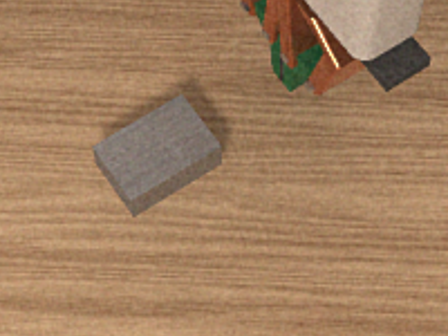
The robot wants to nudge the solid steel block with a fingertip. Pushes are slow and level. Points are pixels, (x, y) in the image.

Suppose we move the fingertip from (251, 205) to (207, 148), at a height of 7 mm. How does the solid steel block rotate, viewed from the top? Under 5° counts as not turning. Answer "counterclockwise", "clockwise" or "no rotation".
counterclockwise
